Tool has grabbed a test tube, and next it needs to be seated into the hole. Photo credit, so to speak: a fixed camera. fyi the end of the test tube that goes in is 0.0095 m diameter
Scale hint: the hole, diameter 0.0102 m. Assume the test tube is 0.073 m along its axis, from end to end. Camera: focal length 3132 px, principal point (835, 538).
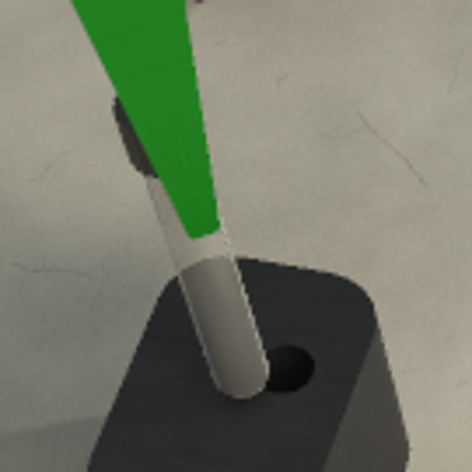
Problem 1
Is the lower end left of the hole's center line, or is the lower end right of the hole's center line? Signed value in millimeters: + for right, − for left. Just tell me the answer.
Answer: -7.3
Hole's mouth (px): (285, 369)
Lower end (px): (242, 377)
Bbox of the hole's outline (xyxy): [255, 345, 314, 393]
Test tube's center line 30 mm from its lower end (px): (207, 272)
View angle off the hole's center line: 36°
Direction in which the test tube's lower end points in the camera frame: [0.03, 0.52, 0.85]
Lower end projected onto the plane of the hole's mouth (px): (244, 383)
